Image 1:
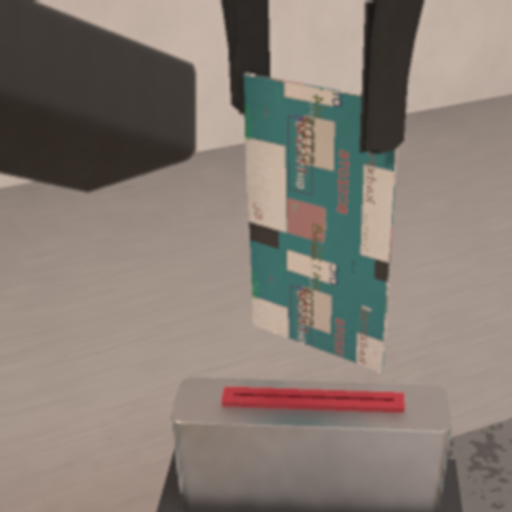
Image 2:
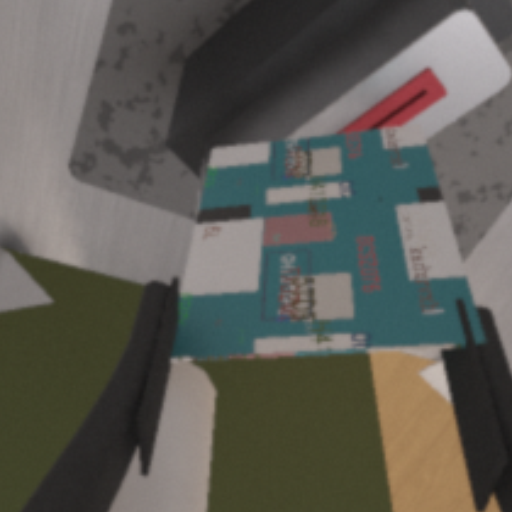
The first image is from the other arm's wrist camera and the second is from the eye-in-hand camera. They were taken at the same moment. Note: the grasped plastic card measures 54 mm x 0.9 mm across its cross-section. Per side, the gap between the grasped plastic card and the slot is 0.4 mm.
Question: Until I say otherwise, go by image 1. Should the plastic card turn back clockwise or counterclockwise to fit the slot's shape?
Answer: counterclockwise

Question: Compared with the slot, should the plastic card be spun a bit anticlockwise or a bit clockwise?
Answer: anticlockwise

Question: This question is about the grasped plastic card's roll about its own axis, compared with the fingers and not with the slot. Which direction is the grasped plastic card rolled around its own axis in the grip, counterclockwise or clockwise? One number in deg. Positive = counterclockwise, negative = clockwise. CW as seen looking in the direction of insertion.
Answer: 11

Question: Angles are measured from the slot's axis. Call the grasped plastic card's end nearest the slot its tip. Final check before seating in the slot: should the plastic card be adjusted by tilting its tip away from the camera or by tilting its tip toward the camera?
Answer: It should be adjusted by tilting its tip 3° away from the camera.

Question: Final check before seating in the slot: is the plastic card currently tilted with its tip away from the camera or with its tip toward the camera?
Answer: It is tilted with its tip 3° toward the camera.

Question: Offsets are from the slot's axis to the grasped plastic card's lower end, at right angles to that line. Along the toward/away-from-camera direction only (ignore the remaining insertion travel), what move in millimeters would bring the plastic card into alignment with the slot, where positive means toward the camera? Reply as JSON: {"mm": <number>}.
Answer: {"mm": 13.1}

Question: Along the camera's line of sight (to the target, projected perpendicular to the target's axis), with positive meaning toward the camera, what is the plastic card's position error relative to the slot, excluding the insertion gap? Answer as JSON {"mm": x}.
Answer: {"mm": -13.1}

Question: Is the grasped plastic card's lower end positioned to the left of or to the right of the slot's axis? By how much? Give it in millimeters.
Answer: 0.6 mm right

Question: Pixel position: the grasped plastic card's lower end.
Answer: (315, 347)

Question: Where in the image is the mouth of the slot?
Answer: (313, 397)

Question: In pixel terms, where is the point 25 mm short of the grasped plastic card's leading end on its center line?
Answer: (315, 282)

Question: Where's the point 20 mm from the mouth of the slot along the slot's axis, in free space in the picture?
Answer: (313, 348)

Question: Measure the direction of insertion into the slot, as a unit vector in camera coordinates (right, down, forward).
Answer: [-0.01, 0.79, 0.61]

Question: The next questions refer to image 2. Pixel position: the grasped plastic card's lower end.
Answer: (313, 138)

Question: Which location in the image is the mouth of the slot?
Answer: (339, 151)

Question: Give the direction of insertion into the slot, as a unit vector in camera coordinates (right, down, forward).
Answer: [0.11, -0.65, 0.75]

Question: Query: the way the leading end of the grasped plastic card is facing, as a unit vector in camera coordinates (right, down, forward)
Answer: [0.14, -0.62, 0.77]

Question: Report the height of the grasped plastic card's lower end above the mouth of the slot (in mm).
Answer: 11.3

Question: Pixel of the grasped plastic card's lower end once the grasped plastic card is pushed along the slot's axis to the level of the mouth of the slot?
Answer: (311, 119)

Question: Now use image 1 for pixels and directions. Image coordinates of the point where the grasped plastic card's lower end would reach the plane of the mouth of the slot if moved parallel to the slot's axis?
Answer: (315, 374)

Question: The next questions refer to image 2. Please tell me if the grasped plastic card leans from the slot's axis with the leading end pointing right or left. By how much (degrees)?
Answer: 2 degrees right

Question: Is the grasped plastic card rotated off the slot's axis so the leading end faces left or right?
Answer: right
